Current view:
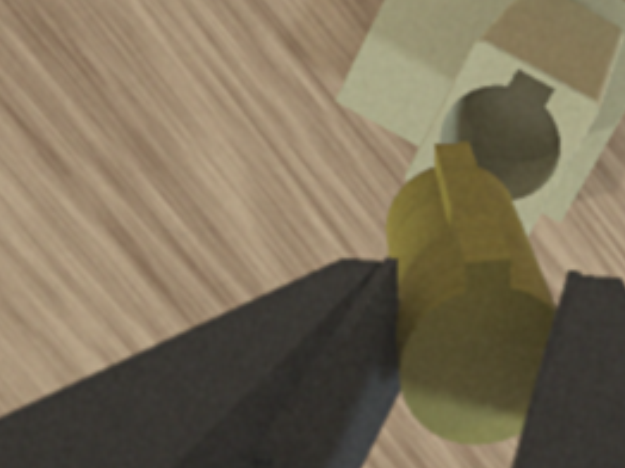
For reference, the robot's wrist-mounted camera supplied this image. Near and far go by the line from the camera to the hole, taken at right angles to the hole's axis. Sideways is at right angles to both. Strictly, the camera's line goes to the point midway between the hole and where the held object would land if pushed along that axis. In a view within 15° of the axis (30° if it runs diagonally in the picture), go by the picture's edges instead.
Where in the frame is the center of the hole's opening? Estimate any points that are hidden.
(500, 143)
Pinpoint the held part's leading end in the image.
(451, 224)
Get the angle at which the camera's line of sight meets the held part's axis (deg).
23.3
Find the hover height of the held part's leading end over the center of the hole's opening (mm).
31.5
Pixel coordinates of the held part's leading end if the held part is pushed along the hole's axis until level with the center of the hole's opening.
(495, 150)
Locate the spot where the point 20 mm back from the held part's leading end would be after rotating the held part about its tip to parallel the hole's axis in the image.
(413, 289)
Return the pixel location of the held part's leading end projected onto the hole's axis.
(457, 217)
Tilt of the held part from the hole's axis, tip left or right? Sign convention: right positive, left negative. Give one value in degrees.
-16.2
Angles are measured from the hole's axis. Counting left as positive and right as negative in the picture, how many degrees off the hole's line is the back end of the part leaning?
-16.2°
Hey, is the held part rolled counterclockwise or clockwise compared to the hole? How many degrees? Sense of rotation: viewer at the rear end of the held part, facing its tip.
26.6° counterclockwise
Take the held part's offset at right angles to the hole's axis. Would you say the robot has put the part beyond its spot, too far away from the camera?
Yes
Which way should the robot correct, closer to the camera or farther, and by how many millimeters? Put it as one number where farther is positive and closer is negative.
-1.5 mm
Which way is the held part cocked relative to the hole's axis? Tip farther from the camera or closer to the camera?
farther
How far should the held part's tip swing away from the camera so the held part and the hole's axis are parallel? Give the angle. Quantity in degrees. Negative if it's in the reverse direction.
-10.7
